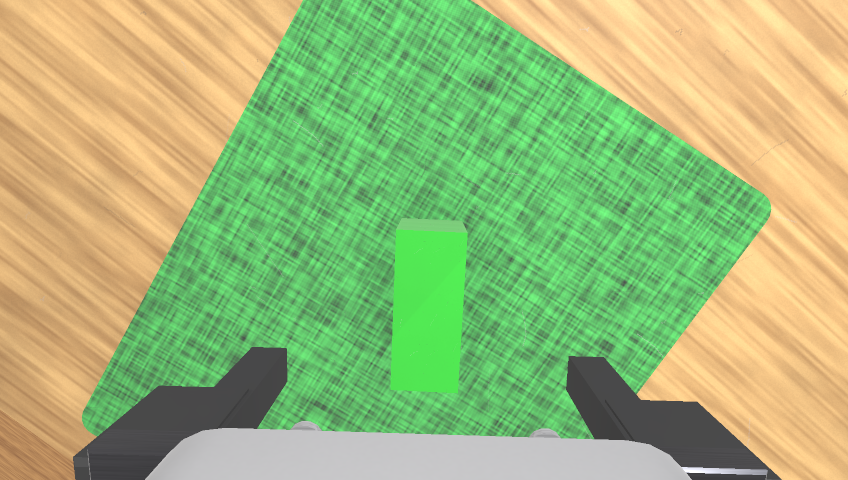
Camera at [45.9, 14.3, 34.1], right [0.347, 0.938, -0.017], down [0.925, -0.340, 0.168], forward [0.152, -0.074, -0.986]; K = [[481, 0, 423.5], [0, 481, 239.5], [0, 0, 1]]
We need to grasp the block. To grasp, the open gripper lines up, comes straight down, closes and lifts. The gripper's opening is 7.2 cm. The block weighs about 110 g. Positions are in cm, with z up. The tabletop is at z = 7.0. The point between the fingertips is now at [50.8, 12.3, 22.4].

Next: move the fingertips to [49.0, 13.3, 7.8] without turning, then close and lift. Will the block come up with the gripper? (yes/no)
yes

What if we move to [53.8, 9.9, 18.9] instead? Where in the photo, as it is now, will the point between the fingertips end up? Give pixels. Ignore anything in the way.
[392, 422]

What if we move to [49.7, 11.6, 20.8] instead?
[390, 316]

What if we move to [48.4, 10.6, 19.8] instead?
[349, 277]

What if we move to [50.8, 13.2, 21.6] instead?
[457, 343]
